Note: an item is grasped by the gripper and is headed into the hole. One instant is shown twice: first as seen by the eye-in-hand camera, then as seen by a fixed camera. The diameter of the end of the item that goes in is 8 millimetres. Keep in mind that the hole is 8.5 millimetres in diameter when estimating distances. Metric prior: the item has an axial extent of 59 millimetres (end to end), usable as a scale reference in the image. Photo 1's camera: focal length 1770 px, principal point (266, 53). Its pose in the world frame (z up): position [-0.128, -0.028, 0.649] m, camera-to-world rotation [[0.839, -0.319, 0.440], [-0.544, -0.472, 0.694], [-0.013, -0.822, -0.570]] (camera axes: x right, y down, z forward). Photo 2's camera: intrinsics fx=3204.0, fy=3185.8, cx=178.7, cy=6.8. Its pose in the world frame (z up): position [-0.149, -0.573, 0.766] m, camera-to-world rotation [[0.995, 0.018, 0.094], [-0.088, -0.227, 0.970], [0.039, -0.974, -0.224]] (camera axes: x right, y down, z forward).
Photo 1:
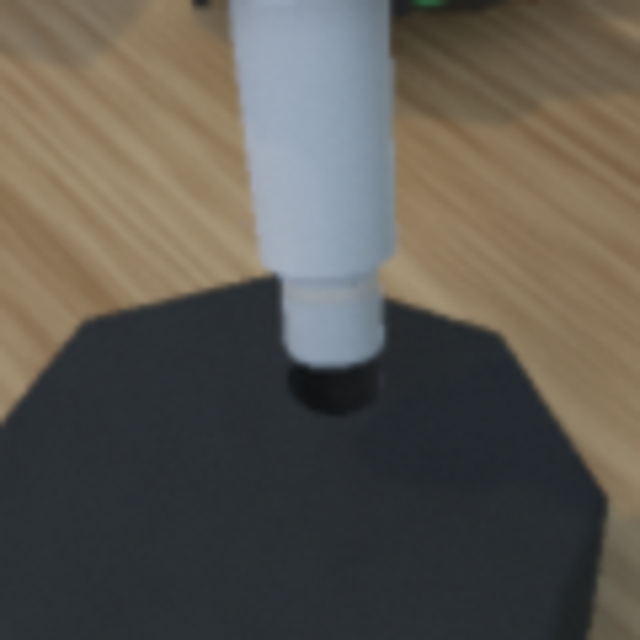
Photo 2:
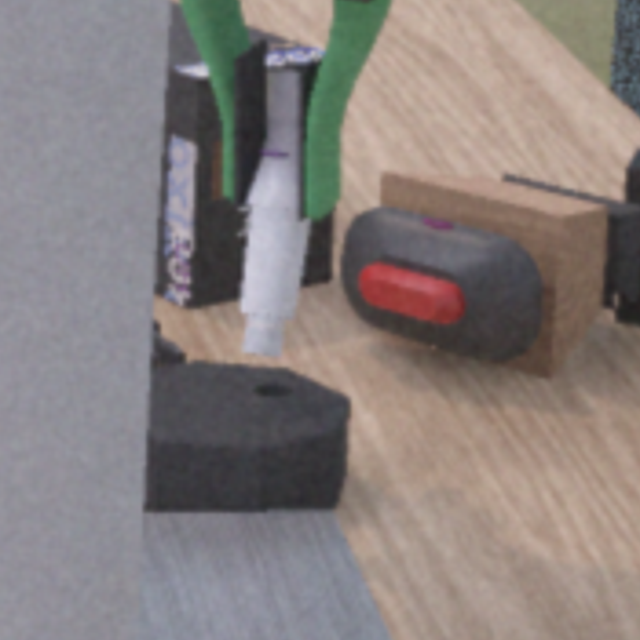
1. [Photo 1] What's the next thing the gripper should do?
Tilt the item's top 5° right and 21° closer to the camera, pivoting on its tip. Move the item 5.8 mm farther from the camera. Then guide it straight in.
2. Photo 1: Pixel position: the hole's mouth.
(335, 380)
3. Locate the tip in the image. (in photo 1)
(335, 346)
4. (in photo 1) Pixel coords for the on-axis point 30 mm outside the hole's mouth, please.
(339, 105)
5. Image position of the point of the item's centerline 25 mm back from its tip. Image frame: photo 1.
(312, 52)
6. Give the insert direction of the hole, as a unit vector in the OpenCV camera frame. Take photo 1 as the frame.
[0.01, 0.82, 0.57]
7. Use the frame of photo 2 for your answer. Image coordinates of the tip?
(261, 354)
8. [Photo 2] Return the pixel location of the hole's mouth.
(272, 390)
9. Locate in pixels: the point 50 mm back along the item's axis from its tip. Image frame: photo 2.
(294, 120)
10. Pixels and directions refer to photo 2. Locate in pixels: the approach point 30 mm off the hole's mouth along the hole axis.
(279, 255)
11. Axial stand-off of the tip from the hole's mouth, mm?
9.6 mm
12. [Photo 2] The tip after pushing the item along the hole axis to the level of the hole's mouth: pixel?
(259, 398)
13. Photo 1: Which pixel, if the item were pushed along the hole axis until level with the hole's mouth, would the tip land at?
(334, 428)
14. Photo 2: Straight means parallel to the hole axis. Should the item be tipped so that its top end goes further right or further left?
left
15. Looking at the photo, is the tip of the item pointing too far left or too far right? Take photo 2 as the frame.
It's pointing too far left.
